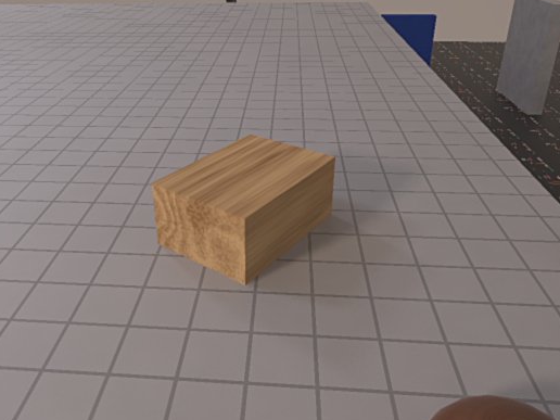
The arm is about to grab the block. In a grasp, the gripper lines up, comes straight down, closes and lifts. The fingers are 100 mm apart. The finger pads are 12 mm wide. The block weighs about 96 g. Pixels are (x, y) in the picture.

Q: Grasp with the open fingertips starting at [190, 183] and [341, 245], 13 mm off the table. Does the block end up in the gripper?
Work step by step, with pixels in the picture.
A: Way in: clear.
The fingers overlap it by 22 mm from their tips.
Width at the pads: 57 mm
Once gripped, the pads press on it head-on.
Weight: about 96 g
Center of mass: [247, 199], 1 mm horizontally from the middle of where it's gripped
The pads can hold that.
Answer: Yes
